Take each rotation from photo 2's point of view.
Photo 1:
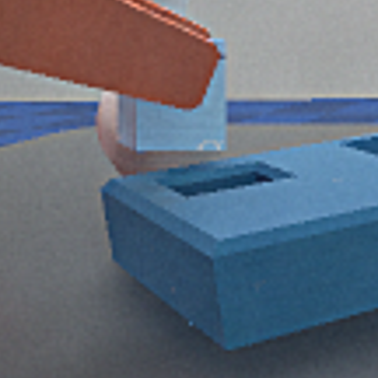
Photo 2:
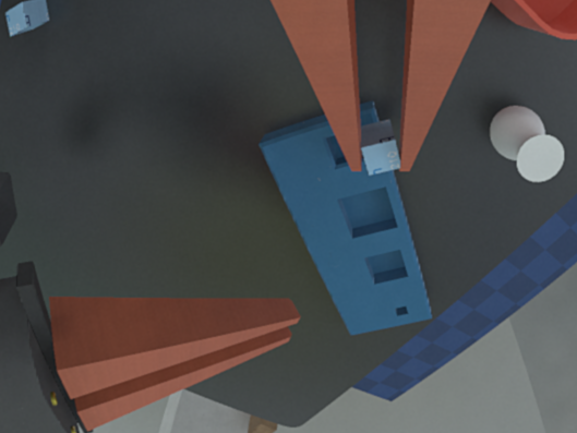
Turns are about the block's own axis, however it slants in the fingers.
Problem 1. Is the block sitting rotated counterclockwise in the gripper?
Yes

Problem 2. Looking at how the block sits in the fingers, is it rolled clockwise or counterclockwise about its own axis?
Counterclockwise
